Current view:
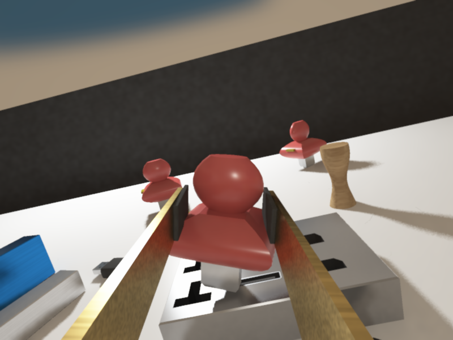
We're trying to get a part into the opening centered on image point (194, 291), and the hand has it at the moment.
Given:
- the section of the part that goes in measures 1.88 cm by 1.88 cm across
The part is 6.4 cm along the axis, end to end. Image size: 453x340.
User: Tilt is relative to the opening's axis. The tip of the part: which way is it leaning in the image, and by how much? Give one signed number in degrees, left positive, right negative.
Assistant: 14.8°
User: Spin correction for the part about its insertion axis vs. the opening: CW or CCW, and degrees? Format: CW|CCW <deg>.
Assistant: CCW 14.0
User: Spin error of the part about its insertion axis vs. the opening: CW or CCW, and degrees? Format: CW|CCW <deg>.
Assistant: CW 14.0
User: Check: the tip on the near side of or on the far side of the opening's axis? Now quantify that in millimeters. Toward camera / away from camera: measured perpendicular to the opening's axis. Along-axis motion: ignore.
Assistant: Near side, 4.0 mm
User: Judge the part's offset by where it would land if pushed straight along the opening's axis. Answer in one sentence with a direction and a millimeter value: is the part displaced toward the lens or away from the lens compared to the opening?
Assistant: It is displaced 4.0 mm toward the lens.
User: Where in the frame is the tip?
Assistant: [224, 280]
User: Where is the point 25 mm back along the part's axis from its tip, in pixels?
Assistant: [225, 235]
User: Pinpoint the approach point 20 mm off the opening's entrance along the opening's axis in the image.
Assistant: [184, 258]
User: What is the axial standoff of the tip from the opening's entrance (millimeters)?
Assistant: 3.2 mm
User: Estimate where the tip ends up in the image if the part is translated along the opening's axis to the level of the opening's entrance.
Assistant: [225, 285]
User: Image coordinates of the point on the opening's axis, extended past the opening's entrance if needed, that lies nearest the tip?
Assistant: [192, 286]
